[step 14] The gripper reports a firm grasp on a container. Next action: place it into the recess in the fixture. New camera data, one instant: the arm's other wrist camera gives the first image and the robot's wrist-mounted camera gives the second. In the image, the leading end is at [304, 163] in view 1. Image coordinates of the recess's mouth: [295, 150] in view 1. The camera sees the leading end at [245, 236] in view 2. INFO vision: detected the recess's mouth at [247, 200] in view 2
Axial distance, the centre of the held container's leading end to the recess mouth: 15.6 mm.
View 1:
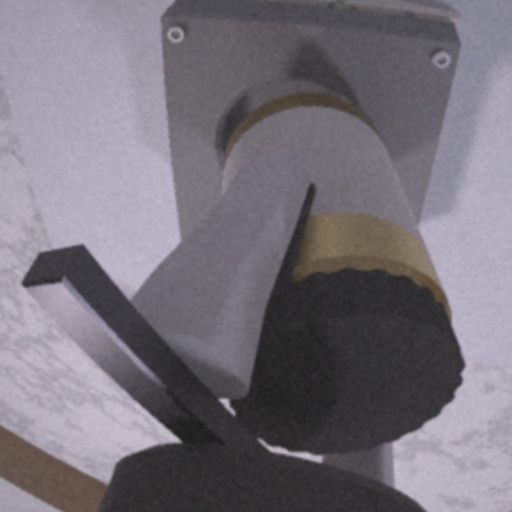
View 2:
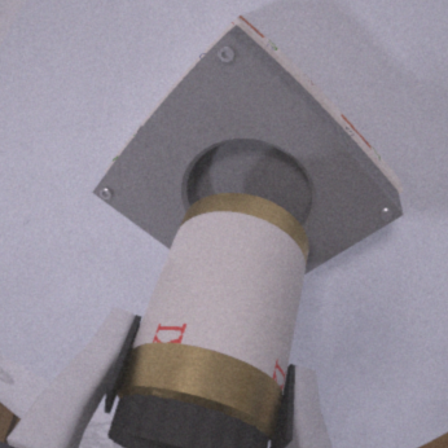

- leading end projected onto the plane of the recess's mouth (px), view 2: [251, 214]
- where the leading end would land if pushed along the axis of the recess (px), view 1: [308, 137]
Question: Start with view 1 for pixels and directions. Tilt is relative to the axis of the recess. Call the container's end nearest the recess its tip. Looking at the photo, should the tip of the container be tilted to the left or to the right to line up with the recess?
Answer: To the right.
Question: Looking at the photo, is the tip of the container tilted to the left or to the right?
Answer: To the left.
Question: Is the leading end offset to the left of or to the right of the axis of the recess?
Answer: right
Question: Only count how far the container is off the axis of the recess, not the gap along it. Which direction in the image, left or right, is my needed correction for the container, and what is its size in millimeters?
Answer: Left, 3.7 mm
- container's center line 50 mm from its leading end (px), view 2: [214, 346]
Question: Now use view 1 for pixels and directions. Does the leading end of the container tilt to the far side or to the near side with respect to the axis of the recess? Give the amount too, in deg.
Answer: far side, 5.5°
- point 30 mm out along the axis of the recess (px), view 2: [235, 244]
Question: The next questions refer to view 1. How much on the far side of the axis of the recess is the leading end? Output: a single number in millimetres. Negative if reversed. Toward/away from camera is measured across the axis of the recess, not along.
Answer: -6.7
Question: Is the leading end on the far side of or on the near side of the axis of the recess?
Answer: near side
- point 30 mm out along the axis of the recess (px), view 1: [284, 205]
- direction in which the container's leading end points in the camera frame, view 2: [0.19, -0.86, 0.48]
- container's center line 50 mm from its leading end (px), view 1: [323, 265]
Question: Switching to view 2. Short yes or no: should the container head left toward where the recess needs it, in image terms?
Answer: Yes
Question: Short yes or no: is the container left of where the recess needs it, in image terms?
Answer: No
